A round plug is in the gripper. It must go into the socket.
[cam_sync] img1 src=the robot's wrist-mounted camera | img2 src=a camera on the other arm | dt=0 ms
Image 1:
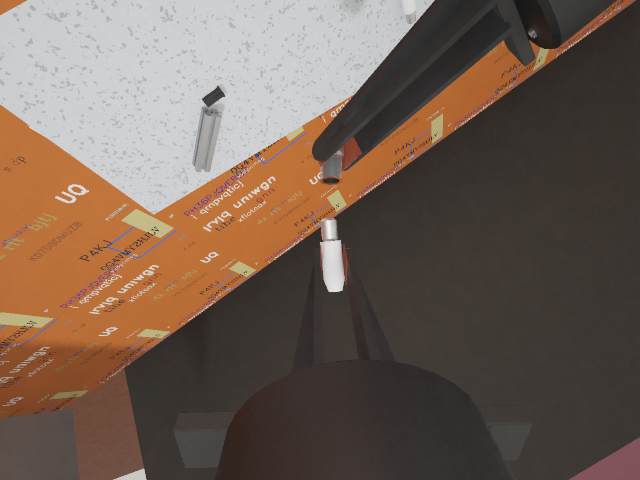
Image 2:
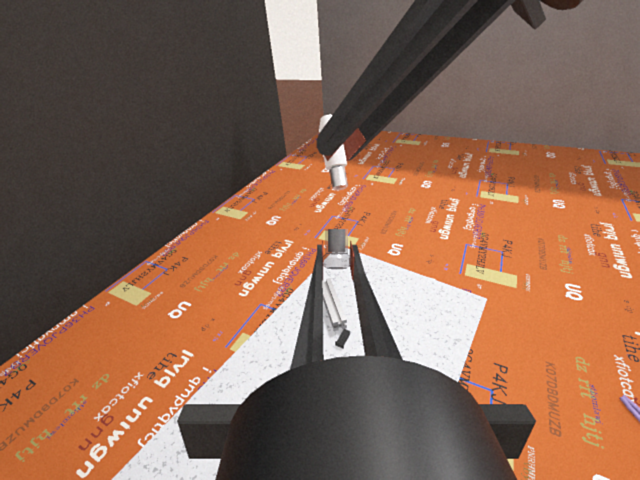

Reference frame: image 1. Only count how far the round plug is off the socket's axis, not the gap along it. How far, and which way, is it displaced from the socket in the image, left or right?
2.5 mm left
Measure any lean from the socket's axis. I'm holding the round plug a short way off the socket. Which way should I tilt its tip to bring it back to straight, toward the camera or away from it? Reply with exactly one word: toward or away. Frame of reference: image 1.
away
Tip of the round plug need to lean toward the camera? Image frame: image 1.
No
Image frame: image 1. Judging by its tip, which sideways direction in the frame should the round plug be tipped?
Right
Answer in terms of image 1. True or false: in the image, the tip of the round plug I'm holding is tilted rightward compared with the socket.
False
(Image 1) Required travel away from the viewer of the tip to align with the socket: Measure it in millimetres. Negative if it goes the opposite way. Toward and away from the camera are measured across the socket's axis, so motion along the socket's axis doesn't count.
0.9
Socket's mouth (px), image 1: (331, 180)
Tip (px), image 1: (327, 218)
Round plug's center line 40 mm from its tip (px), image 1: (334, 282)
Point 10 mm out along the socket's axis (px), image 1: (331, 196)
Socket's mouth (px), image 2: (336, 229)
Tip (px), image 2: (340, 189)
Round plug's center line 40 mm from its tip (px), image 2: (328, 125)
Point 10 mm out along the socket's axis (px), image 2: (336, 212)
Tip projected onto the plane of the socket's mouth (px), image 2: (340, 229)
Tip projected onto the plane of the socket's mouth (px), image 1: (327, 180)
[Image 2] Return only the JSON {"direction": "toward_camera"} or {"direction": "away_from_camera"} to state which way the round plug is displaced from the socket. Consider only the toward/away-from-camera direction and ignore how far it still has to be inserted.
{"direction": "away_from_camera"}
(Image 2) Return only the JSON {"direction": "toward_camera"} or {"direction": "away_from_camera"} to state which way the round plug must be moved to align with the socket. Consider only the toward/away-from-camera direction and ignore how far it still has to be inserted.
{"direction": "toward_camera"}
